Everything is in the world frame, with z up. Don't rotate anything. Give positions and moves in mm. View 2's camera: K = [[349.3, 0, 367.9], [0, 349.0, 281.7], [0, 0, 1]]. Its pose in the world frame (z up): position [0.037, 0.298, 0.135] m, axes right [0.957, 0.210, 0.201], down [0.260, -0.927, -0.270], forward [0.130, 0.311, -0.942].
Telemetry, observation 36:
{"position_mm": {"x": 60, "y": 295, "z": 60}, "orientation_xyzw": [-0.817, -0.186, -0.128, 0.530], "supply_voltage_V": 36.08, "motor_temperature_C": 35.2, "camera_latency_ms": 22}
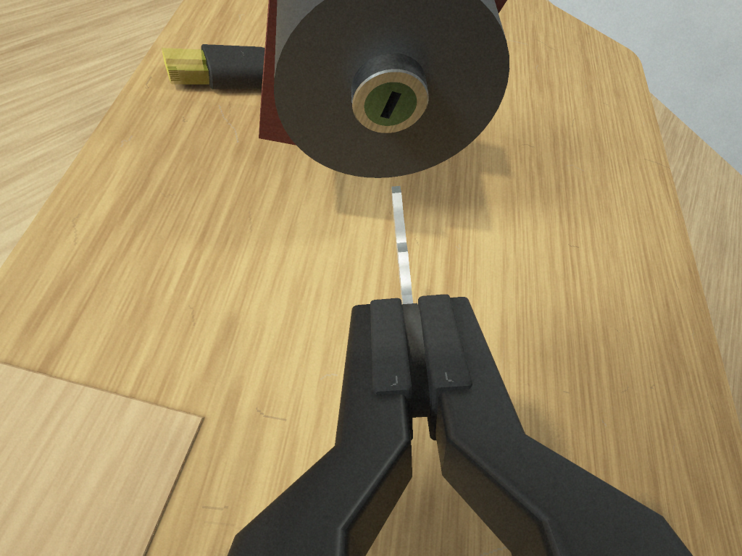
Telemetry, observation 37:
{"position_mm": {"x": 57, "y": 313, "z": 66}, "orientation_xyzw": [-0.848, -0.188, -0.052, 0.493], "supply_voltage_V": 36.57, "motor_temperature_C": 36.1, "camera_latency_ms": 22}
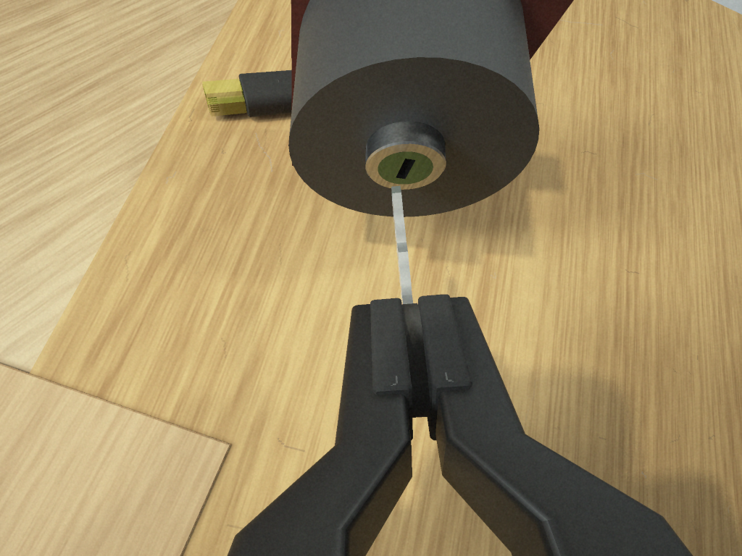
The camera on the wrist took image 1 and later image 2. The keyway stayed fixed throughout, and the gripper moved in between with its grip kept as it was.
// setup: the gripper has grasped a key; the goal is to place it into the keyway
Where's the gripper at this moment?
{"x": 57, "y": 313, "z": 66}
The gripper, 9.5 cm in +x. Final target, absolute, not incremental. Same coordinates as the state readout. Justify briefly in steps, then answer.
Now at {"x": 57, "y": 313, "z": 66}
Move by {"x": 95, "y": 0, "z": 0}
x: 57 + 95 = 152
y: 313 + 0 = 313
z: 66 + 0 = 66
Final answer: {"x": 152, "y": 313, "z": 66}
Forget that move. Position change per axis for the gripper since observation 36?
{"x": -3, "y": 18, "z": 6}
